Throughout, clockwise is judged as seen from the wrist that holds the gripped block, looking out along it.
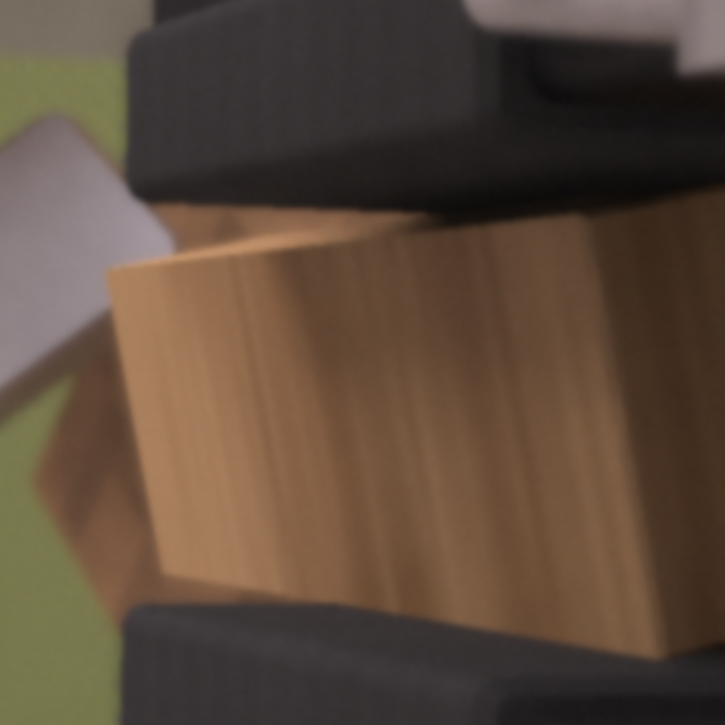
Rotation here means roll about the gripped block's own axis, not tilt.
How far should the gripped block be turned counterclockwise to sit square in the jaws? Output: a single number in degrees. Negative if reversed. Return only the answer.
-12.3
